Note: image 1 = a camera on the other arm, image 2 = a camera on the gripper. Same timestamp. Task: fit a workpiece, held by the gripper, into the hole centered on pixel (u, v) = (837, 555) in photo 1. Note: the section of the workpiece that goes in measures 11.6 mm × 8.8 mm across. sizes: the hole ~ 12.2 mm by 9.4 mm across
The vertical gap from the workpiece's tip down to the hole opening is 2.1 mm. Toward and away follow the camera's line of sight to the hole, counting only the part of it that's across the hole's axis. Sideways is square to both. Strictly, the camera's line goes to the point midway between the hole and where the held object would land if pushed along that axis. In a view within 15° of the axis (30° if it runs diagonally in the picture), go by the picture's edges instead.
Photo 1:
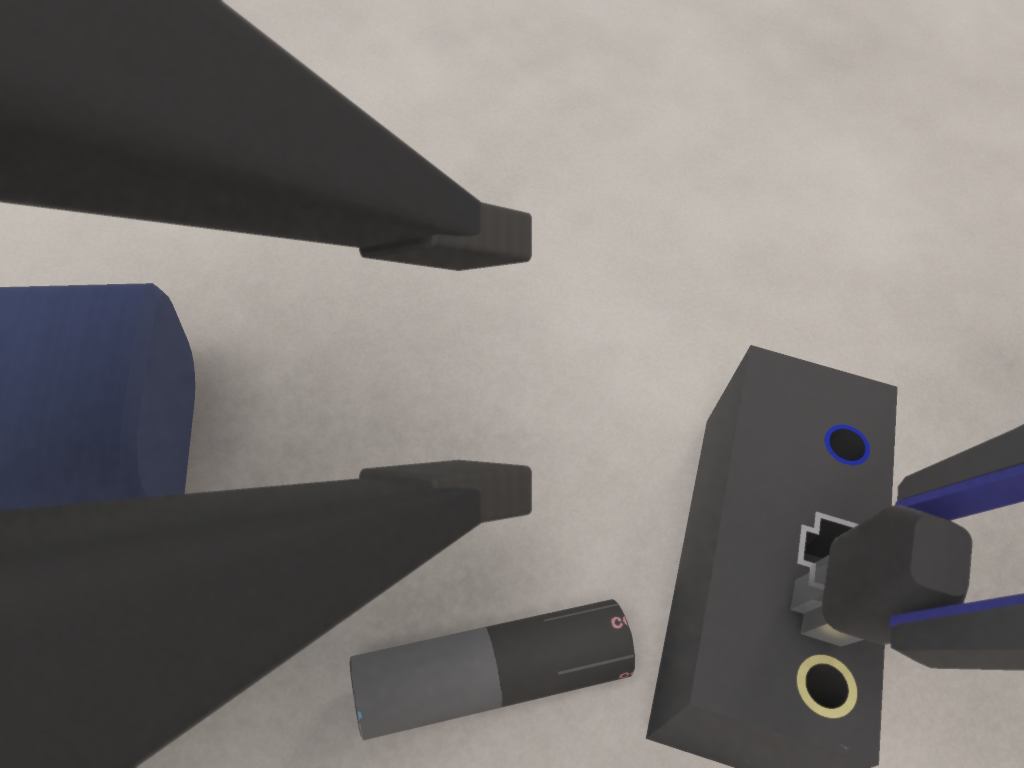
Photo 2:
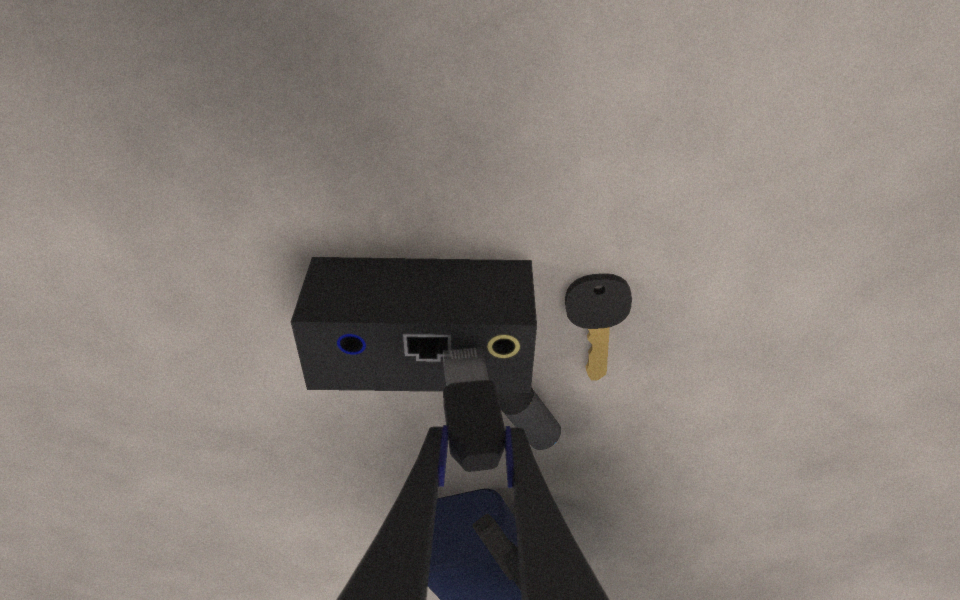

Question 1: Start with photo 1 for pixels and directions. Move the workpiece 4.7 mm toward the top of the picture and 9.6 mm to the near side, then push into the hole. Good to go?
Not yet. That move goes the wrong way. Tilt the workpiece's back end 5° toward the top of the picture and 7° to the far side, pivoting on its tip. Move the workpiece 4.7 mm toward the top of the picture and 9.6 mm to the far side. Then guide it straight in.
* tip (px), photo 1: (825, 605)
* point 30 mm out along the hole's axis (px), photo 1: (925, 480)
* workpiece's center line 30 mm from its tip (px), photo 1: (911, 568)
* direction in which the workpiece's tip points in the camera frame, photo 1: [-0.04, 0.40, 0.92]
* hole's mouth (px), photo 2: (427, 345)
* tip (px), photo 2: (462, 356)
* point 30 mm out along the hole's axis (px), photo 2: (419, 425)
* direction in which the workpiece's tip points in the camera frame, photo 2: [-0.15, -0.66, 0.74]
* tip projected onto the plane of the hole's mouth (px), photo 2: (462, 351)
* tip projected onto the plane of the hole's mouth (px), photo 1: (820, 608)
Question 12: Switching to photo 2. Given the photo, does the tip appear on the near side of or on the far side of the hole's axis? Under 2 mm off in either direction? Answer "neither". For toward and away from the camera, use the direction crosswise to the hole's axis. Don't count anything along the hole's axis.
neither
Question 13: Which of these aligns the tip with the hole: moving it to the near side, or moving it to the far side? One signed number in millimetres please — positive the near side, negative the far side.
1.4
